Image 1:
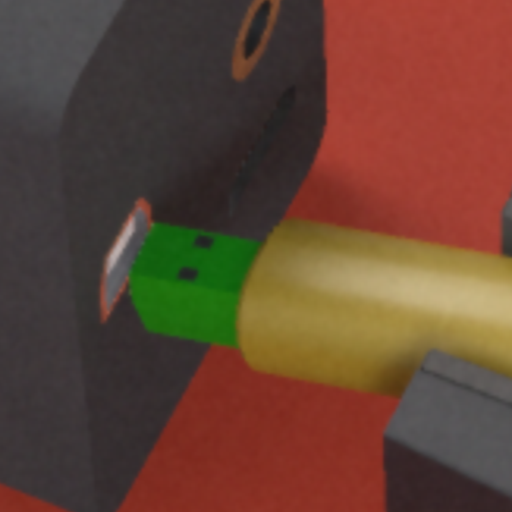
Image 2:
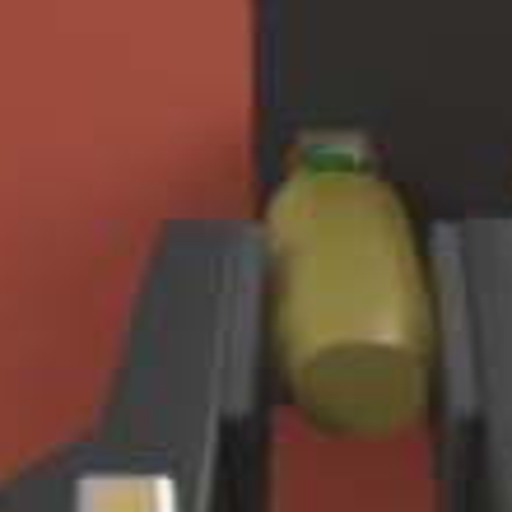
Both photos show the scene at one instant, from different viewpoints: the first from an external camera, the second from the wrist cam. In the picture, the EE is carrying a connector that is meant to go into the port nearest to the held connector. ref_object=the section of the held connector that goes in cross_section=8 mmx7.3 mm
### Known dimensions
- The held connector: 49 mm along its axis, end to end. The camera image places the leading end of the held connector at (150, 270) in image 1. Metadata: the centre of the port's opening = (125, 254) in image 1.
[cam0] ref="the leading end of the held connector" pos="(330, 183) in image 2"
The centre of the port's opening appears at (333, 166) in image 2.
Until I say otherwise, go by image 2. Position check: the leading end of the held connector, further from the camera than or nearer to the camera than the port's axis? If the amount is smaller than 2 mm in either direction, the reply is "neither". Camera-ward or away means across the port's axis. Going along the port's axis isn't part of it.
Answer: neither
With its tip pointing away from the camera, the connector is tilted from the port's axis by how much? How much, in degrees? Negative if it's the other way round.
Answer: 15
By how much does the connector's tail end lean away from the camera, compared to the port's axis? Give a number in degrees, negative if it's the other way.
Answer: -15
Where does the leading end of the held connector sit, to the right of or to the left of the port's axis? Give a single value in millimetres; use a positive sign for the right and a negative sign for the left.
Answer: 0
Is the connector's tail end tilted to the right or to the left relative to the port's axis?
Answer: Right
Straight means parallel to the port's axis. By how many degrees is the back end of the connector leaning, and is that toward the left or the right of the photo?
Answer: 3°, toward the right.
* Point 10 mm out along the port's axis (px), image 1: (227, 294)
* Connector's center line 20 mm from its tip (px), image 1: (351, 308)
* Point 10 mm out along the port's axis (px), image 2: (332, 217)
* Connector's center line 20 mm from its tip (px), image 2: (339, 250)
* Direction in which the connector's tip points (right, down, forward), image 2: [-0.14, -0.30, 0.94]
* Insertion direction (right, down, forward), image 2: [-0.07, -0.53, 0.84]
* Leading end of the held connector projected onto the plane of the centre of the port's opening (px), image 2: (330, 171)
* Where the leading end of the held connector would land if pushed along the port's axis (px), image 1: (124, 260)
